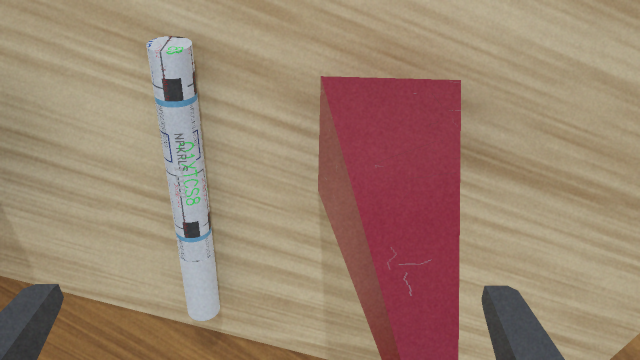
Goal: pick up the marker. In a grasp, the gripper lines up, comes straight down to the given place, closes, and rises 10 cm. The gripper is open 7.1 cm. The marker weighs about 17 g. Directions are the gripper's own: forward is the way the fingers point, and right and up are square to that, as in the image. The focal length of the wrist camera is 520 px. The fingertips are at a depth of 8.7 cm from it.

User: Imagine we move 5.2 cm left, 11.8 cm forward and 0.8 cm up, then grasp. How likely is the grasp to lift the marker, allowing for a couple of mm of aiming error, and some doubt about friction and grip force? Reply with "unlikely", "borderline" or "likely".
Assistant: unlikely

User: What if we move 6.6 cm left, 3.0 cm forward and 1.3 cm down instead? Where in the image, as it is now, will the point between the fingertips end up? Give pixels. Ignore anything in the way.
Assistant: (2, 234)

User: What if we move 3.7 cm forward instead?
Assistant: (285, 169)
